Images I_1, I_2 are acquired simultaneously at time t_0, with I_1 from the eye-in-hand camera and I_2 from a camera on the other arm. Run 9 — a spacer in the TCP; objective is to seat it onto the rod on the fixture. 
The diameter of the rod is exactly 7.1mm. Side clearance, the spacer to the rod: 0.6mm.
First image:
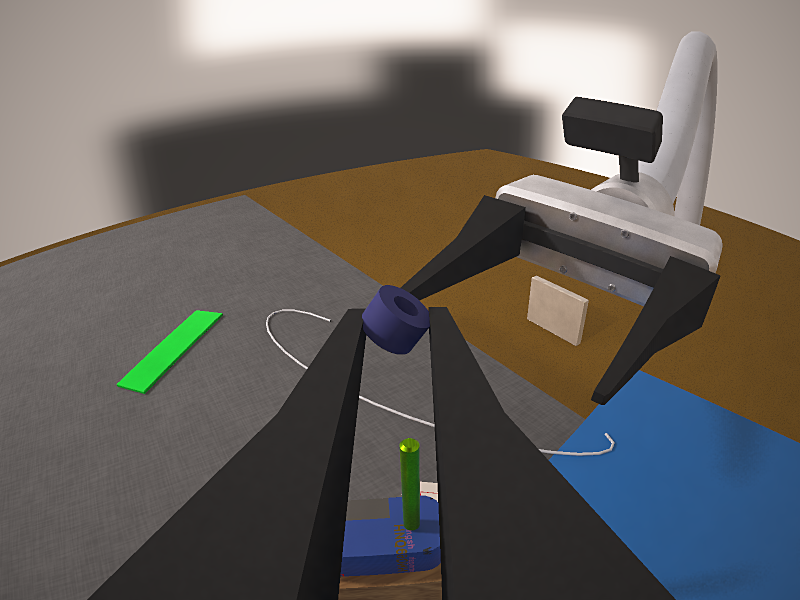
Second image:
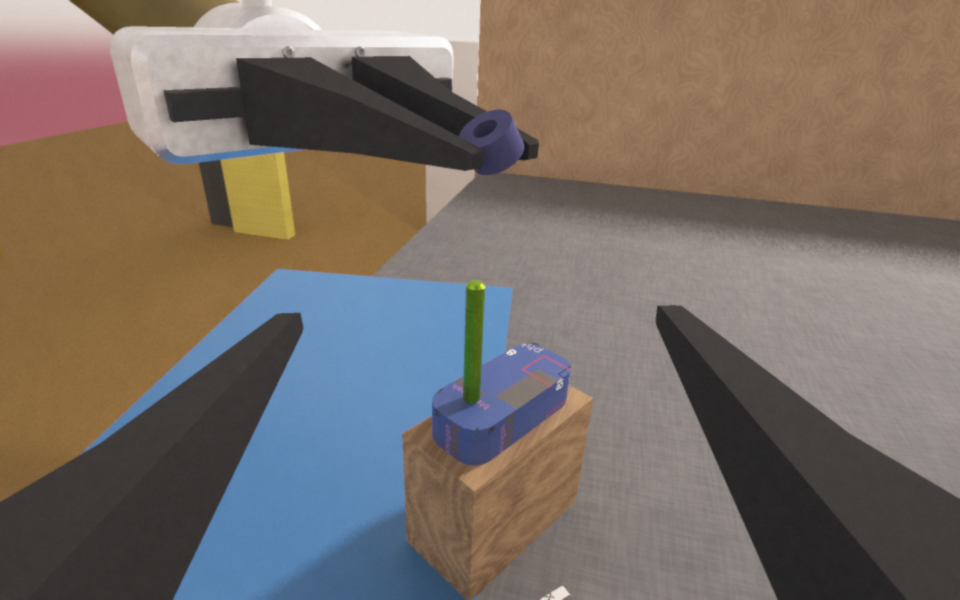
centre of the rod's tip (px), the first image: (409,442)
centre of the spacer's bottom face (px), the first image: (386,333)
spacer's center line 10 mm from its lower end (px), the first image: (404,308)
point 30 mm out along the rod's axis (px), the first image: (407,376)
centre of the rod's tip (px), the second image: (475,282)
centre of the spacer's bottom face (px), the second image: (498,156)
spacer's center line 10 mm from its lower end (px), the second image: (486,131)
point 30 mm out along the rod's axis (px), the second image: (478,202)
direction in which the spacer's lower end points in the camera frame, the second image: [0.41, 0.58, 0.71]
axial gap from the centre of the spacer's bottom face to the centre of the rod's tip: 45 mm
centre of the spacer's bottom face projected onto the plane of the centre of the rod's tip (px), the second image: (491,280)
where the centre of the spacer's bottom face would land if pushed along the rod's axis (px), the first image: (392,439)
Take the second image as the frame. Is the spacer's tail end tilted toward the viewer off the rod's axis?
yes
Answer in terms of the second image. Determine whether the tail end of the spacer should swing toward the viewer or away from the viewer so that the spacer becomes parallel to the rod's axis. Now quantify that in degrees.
away, 24°
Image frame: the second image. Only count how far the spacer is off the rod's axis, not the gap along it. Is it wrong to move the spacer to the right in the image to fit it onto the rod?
Yes
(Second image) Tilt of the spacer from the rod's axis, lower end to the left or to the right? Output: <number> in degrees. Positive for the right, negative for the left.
25
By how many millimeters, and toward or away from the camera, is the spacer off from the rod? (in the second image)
3 mm away from the camera.
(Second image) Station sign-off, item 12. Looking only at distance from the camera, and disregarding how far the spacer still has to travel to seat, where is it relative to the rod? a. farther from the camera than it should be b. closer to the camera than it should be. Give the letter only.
a
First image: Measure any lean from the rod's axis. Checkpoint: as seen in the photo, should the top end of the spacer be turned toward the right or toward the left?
left
